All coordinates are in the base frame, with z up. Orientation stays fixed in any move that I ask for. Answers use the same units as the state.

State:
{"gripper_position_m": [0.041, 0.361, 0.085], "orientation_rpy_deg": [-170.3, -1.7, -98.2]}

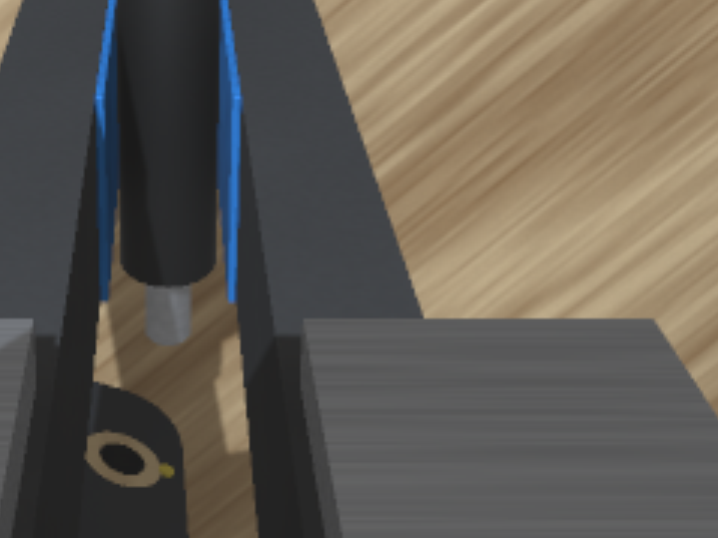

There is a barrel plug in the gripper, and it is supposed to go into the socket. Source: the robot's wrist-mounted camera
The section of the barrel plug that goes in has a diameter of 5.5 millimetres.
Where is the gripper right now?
[0.041, 0.361, 0.085]

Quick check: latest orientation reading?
[-170.3, -1.7, -98.2]
